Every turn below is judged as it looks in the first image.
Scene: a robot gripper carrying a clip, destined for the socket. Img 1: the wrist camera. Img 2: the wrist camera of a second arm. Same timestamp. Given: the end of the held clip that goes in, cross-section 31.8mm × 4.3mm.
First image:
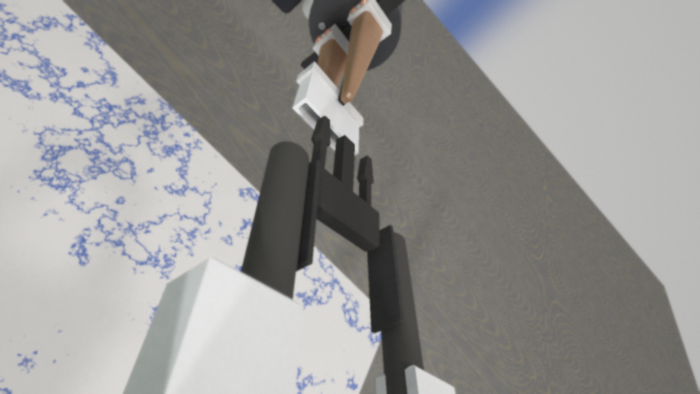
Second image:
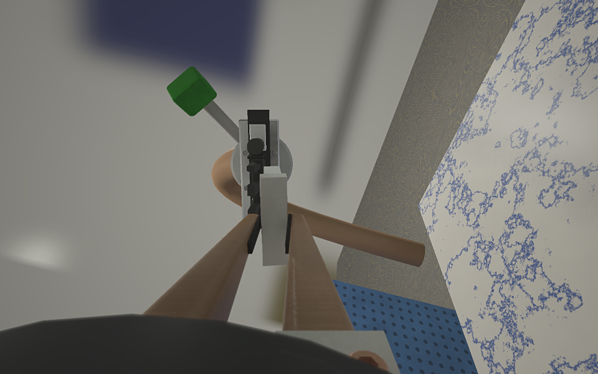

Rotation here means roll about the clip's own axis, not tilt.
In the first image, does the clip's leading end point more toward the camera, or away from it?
away
